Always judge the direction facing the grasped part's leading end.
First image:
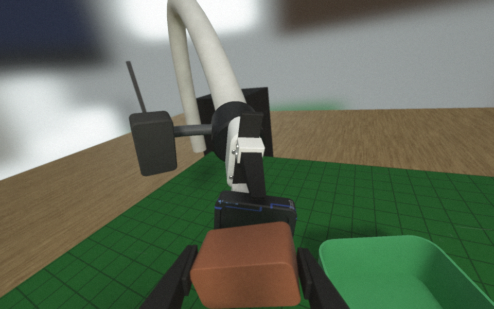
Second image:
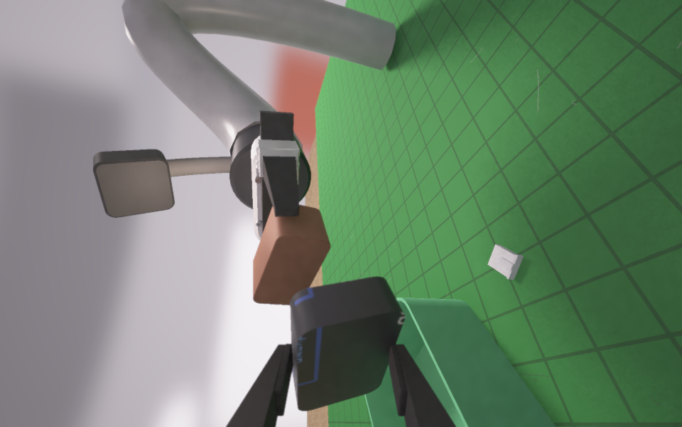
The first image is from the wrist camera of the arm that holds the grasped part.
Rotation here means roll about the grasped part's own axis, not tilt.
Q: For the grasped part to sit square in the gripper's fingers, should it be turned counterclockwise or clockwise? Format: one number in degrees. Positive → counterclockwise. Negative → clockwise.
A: 16
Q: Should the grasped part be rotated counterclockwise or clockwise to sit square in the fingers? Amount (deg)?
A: 16° counterclockwise
